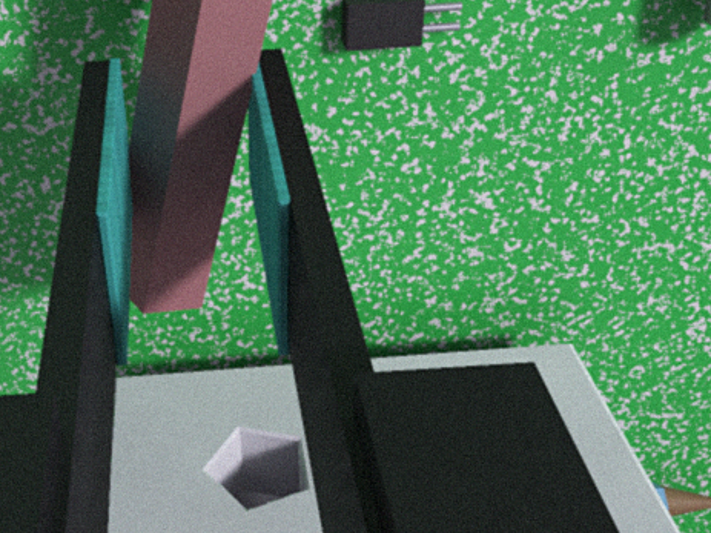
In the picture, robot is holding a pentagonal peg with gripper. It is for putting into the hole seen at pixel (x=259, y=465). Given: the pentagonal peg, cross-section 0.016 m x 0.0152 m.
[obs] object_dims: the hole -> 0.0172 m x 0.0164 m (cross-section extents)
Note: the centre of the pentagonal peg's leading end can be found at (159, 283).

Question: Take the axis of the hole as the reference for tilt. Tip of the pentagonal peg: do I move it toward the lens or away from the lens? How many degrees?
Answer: Toward the lens, 2°
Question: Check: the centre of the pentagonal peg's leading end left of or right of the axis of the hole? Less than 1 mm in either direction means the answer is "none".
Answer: left
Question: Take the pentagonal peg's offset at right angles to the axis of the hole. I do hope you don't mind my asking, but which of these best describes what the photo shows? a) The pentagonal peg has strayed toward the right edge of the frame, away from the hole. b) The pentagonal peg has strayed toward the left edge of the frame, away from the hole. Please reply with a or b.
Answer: b
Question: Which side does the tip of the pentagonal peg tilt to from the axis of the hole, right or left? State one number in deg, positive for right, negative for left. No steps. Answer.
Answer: -14
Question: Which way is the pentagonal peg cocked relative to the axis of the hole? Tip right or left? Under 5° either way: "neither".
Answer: left
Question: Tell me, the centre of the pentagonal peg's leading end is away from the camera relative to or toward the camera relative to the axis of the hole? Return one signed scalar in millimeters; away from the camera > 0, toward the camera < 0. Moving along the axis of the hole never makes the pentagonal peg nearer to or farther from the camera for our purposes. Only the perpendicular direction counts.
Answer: +10.5
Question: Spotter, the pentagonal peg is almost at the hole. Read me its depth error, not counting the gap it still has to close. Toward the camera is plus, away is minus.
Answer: -10.5 mm
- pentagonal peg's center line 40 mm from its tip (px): (202, 62)
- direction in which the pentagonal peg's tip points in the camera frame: [-0.16, 0.84, 0.51]
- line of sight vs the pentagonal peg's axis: 52°
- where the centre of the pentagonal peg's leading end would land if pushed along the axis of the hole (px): (177, 426)
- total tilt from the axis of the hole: 15°
